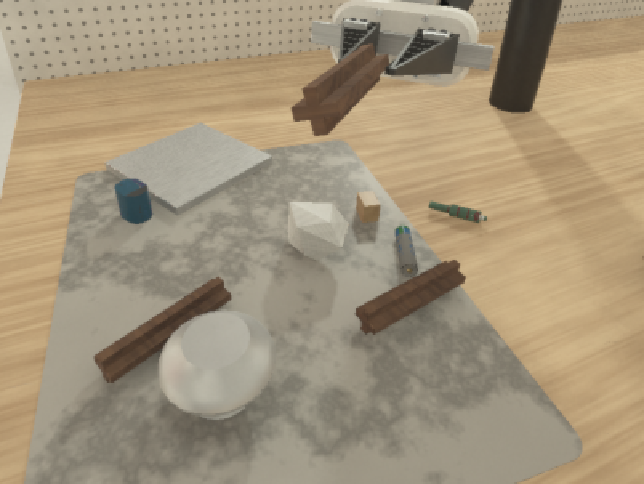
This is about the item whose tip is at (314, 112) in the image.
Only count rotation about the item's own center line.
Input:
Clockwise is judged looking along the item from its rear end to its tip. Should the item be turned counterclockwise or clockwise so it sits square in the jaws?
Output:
counterclockwise
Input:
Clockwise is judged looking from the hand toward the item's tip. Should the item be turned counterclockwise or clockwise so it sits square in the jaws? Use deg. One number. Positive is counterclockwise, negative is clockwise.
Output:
+19
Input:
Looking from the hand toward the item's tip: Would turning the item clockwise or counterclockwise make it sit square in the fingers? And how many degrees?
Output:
counterclockwise, 19°
